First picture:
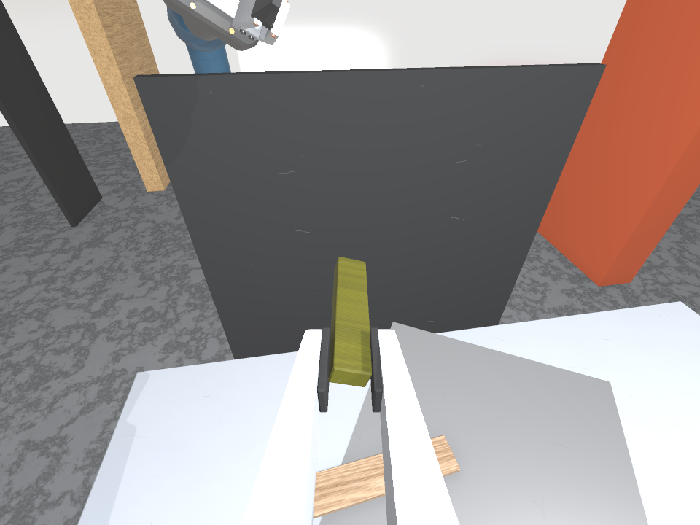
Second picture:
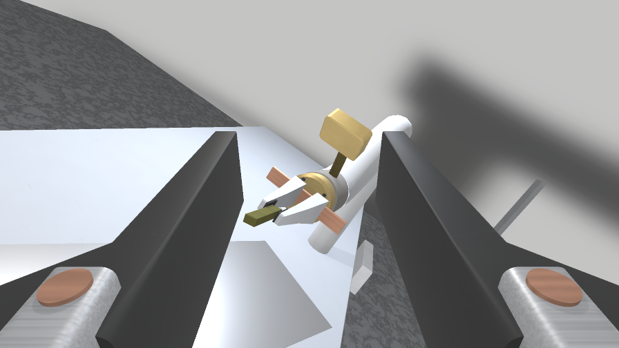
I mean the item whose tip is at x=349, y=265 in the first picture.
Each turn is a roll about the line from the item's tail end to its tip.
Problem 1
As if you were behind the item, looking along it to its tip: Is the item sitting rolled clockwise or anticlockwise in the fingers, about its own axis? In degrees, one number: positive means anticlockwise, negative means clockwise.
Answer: -15
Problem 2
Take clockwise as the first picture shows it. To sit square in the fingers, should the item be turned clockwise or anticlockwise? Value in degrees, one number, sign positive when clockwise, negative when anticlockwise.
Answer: -15
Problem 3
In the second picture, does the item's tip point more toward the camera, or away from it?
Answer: toward
